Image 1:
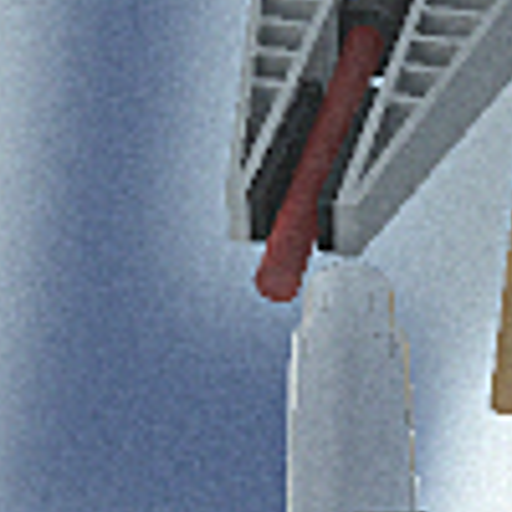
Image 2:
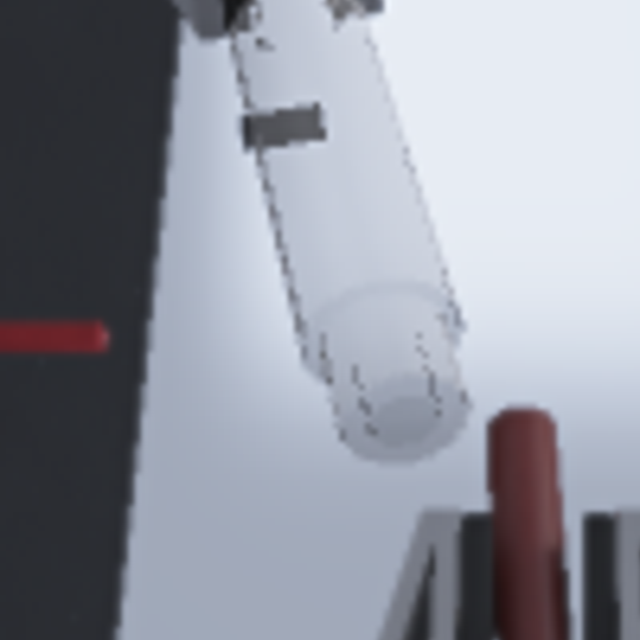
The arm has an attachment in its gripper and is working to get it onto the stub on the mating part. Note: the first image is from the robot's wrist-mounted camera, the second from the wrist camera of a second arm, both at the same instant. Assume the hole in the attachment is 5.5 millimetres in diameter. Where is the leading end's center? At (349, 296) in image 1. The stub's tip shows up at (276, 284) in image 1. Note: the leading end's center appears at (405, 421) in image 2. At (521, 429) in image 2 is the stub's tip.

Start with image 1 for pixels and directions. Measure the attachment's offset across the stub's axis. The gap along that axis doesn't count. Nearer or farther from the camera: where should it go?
farther
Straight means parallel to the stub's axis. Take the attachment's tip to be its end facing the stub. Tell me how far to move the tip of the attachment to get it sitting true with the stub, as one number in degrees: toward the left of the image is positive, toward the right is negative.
-11°
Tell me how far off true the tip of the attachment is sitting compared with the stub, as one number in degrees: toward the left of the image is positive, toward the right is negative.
11°
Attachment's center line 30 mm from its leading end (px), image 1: (351, 486)
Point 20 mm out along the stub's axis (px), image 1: (234, 400)
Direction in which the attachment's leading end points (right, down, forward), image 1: [-0.01, -0.69, 0.72]
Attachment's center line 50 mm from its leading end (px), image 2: (296, 25)
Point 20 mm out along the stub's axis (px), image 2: (509, 243)
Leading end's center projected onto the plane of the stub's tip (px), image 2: (405, 432)
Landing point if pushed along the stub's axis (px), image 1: (350, 291)
